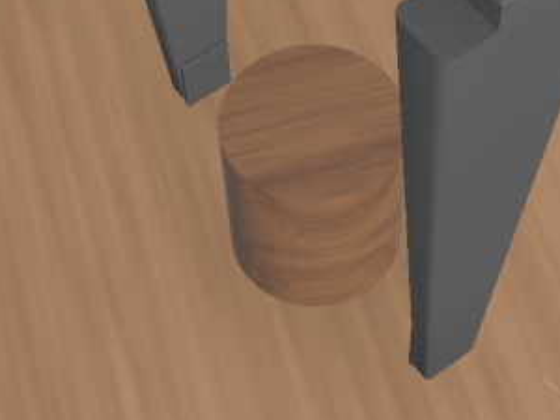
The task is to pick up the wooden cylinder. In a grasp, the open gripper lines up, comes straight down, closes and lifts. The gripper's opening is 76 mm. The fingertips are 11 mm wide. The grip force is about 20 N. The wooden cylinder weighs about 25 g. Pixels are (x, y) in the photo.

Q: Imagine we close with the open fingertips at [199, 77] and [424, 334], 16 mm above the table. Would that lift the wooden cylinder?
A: Yes
